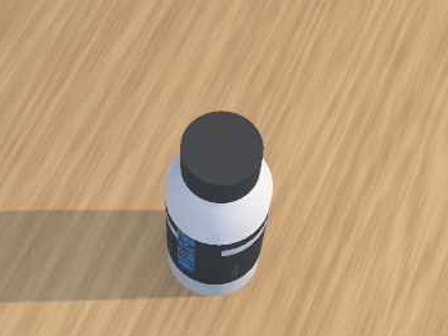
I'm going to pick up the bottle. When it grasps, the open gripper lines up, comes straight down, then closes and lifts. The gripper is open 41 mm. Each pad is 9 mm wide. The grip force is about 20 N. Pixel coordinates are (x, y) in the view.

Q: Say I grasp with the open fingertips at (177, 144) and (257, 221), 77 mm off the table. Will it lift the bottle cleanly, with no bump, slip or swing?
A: Yes
